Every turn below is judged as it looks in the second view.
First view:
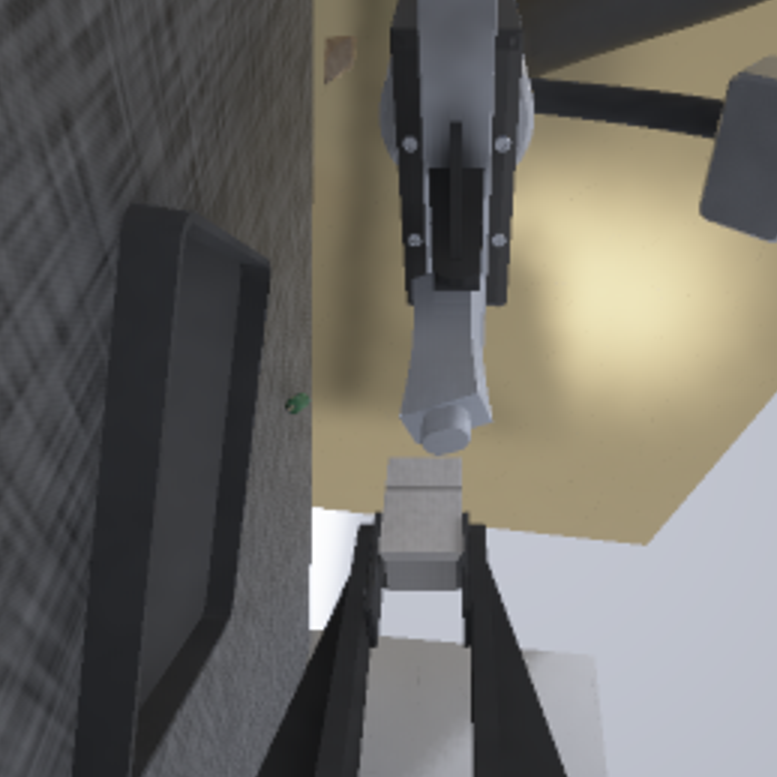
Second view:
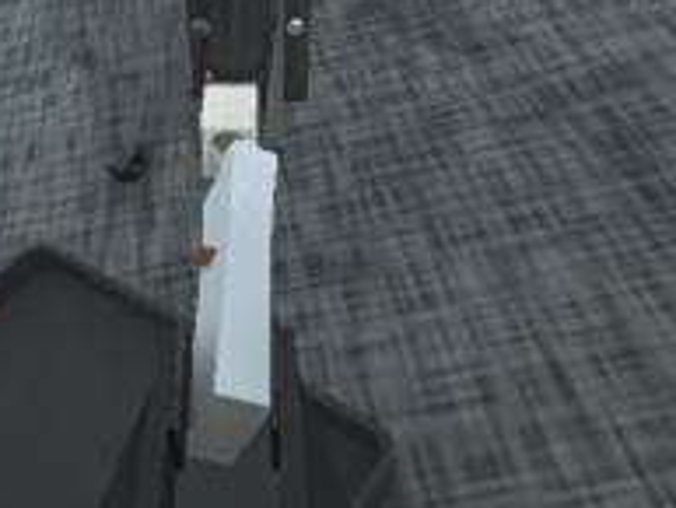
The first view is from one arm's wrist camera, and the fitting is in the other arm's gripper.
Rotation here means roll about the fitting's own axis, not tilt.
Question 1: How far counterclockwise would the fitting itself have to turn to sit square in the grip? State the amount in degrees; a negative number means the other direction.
+22.4
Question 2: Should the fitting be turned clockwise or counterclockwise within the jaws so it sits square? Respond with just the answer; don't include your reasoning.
Counterclockwise
